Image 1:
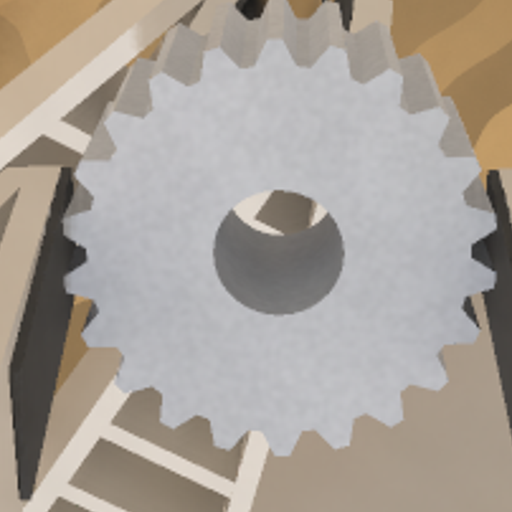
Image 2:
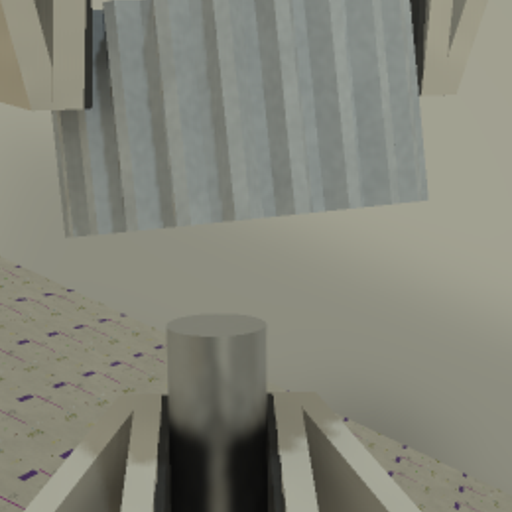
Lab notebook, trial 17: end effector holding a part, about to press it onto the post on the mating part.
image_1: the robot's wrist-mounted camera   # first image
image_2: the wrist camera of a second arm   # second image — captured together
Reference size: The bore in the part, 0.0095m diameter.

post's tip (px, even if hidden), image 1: (274, 81)
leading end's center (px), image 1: (280, 180)
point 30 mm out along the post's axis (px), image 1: (271, 247)
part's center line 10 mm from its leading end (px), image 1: (279, 219)
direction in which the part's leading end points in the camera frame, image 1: [0.02, -0.19, 0.98]
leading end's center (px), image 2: (246, 219)
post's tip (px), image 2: (216, 324)
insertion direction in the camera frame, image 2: [0.02, 0.98, 0.19]
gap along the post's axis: 10.3 mm
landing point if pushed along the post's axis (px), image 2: (247, 333)
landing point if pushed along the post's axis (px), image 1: (281, 128)
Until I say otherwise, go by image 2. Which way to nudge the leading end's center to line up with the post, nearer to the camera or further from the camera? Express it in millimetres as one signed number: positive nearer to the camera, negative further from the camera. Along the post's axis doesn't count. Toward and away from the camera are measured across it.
-3.7
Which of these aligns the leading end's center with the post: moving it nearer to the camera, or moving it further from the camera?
further
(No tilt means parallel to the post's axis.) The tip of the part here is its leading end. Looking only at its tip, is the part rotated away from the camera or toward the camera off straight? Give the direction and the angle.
Toward the camera, 8°
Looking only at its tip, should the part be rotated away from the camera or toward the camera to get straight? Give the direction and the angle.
Away from the camera, 8°
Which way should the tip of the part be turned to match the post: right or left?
Left
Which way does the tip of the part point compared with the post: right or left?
Right
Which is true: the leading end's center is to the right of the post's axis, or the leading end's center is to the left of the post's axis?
right
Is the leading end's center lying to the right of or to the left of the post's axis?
right
